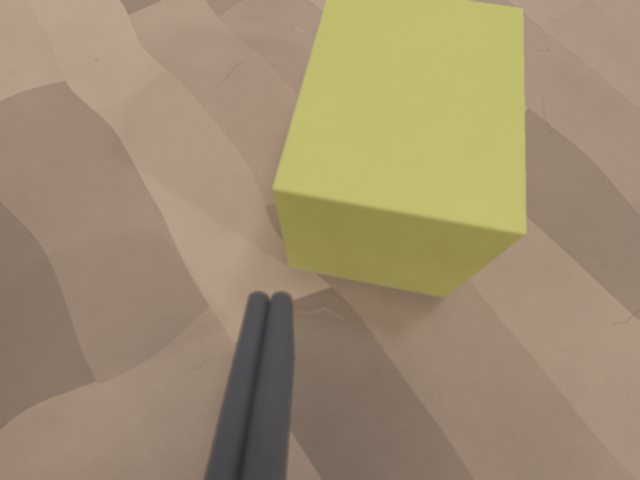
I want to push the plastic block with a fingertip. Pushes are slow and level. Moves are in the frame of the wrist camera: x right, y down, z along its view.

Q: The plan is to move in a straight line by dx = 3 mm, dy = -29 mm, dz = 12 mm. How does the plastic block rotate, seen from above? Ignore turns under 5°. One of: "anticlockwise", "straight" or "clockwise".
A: clockwise
